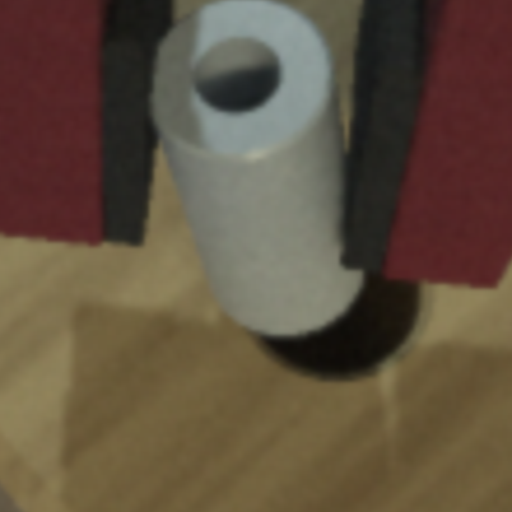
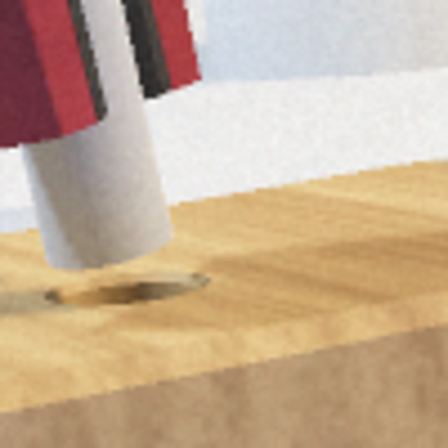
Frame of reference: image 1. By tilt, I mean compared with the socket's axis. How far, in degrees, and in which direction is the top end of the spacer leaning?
10.0° to the left
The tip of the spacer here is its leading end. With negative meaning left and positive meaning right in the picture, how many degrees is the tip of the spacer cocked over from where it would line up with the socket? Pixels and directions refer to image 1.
10.0°
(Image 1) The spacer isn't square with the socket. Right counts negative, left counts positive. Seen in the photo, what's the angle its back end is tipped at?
10.0°
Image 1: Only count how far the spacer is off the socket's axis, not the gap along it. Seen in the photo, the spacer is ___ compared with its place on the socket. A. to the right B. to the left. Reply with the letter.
B
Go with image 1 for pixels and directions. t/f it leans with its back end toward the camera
false
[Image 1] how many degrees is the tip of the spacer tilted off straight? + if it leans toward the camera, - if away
+2.4°
